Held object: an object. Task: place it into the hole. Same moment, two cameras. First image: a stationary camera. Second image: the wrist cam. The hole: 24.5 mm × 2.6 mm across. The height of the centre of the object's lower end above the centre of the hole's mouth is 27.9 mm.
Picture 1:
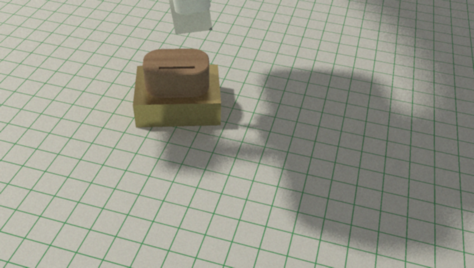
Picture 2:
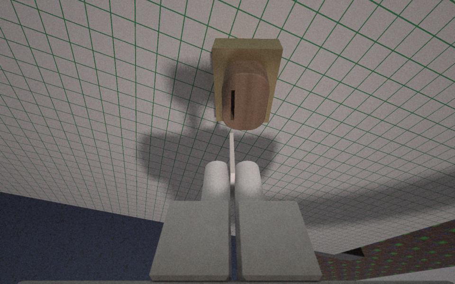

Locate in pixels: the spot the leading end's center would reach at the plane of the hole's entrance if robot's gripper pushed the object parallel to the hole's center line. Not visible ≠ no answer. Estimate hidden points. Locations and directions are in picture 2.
(233, 120)

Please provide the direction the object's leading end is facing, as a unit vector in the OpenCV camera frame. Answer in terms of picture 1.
[0.10, 0.76, 0.65]

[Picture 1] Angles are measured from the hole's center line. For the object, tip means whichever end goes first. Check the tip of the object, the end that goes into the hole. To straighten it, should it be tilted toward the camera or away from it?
Away from it

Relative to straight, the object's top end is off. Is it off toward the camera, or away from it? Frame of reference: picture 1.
away

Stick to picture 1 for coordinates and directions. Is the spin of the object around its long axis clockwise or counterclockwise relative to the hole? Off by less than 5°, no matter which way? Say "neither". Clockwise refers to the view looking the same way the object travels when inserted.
neither

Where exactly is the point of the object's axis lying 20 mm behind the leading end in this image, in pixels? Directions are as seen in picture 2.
(231, 171)

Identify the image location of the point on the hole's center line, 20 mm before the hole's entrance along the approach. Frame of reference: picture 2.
(231, 124)

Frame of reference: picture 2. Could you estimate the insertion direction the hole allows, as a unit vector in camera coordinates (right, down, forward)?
[0.06, -0.71, 0.70]

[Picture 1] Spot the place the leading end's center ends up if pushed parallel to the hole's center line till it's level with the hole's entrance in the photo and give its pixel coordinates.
(195, 66)

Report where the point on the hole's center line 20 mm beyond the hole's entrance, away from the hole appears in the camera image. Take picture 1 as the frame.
(175, 42)

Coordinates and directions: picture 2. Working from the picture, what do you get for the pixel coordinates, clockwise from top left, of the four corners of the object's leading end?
(229, 132), (233, 132), (232, 161), (229, 161)

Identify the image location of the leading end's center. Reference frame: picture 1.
(194, 31)

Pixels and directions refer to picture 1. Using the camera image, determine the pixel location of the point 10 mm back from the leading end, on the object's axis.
(191, 17)

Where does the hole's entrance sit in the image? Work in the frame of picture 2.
(232, 106)

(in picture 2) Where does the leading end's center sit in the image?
(231, 148)

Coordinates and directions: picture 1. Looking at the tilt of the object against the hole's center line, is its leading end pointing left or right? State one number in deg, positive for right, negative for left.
7

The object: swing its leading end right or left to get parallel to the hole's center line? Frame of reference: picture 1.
left

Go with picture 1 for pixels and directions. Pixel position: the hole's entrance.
(176, 67)

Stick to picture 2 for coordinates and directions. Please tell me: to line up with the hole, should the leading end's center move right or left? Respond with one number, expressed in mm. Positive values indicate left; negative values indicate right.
1.0
